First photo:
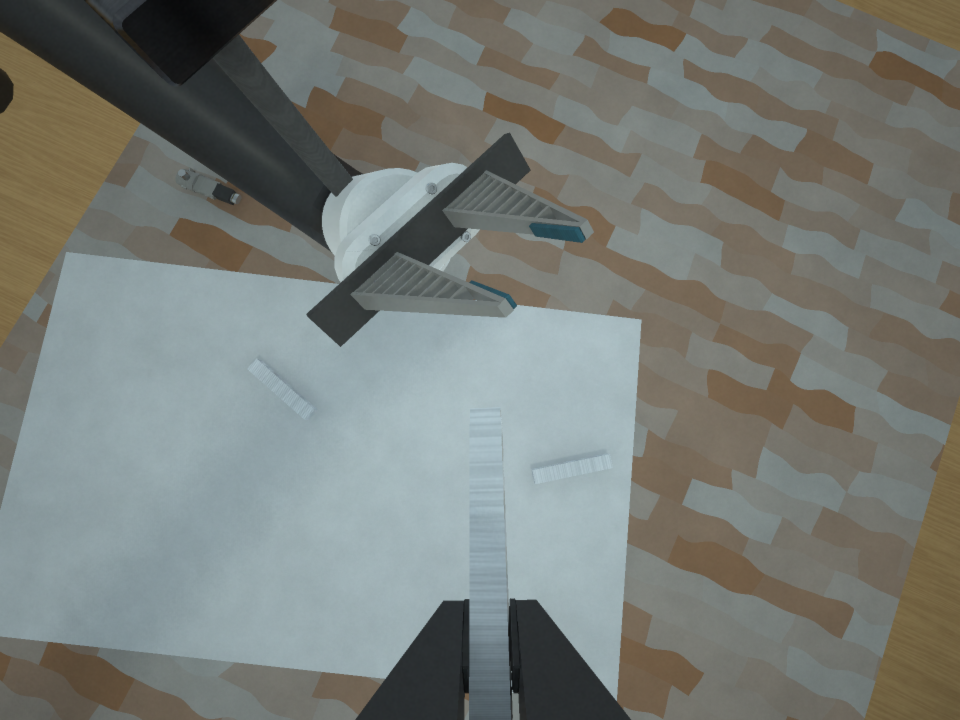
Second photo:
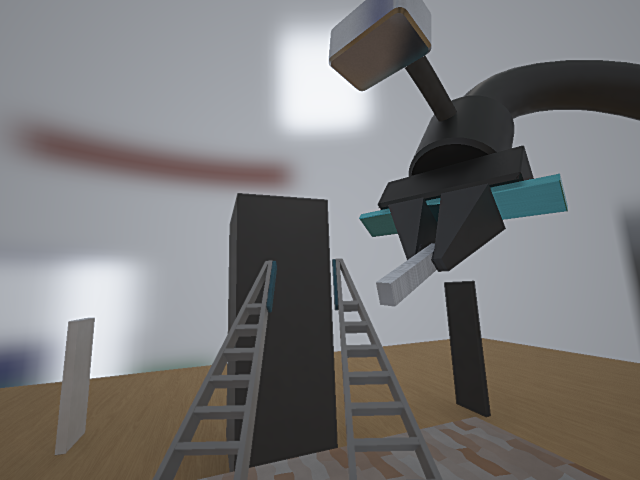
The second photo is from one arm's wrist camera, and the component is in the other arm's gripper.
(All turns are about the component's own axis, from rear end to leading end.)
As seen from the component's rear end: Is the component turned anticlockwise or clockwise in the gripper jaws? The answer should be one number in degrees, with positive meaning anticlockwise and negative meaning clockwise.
4
